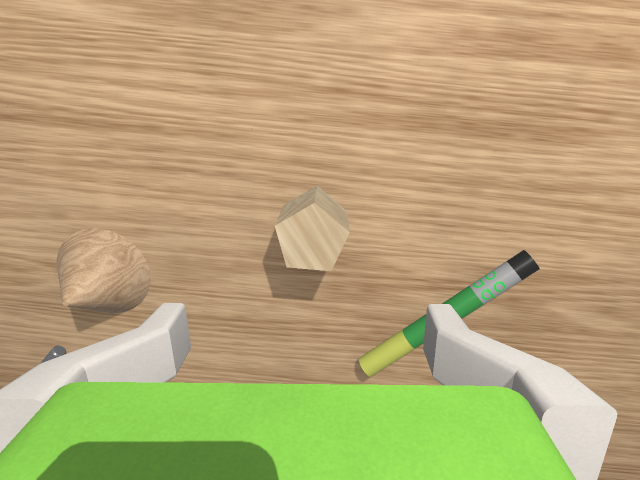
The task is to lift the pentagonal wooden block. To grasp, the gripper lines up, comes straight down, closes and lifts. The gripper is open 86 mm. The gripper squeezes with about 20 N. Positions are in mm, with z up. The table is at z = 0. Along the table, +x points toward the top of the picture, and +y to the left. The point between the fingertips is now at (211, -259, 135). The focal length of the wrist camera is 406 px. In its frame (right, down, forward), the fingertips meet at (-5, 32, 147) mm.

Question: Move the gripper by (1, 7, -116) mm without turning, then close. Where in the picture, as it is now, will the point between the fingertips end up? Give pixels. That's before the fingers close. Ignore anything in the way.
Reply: (305, 224)

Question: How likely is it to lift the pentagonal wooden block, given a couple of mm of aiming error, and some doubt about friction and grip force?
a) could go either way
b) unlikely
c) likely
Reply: c

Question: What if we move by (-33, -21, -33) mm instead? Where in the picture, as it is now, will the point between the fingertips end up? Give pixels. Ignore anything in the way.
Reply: (355, 350)

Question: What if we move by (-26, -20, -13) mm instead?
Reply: (355, 365)
